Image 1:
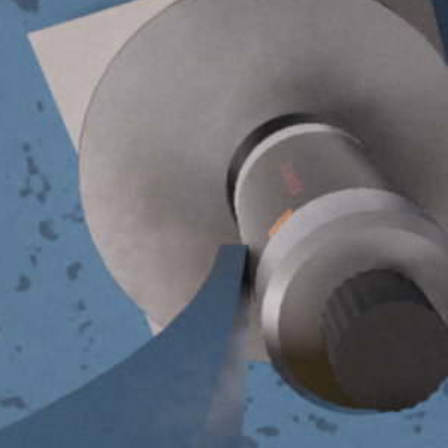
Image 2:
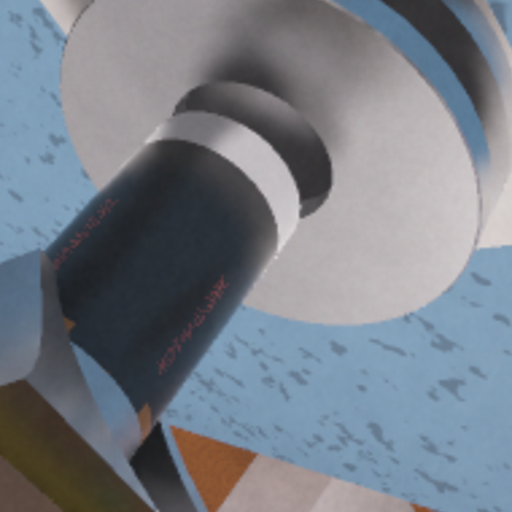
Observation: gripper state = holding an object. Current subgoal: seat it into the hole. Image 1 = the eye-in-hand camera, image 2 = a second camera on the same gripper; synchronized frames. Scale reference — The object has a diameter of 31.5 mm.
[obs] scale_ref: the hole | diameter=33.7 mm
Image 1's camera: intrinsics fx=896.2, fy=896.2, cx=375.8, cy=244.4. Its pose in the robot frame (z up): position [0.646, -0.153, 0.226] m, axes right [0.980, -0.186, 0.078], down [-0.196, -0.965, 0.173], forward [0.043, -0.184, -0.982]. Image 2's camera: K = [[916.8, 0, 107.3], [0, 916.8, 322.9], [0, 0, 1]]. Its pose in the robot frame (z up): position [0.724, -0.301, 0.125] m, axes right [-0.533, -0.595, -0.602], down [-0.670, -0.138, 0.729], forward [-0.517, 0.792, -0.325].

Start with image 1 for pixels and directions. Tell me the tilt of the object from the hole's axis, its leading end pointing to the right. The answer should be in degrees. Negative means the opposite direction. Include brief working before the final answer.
Leading end at [309, 195]
50 mm back along its center line: [351, 275]
If it were straight, that would be at [326, 279]
The difference has a component of 25.6 px to the right
At about 6.27 px/mm, that's 25.6 / 6.27 = 4.1 mm
Its back end leans asin(4.1 / 50) = 5° that way, so its leading end points to the left
Answer: -5
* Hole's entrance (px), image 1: [303, 188]
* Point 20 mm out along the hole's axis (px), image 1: [308, 214]
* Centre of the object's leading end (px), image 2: [226, 178]
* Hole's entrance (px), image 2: [248, 155]
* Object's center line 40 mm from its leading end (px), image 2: [108, 323]
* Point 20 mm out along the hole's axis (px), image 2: [199, 227]
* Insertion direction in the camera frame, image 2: [0.51, -0.73, 0.45]
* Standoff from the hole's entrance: 7.8 mm
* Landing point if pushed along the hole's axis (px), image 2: [245, 151]
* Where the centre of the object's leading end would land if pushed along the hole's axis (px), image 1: [307, 186]
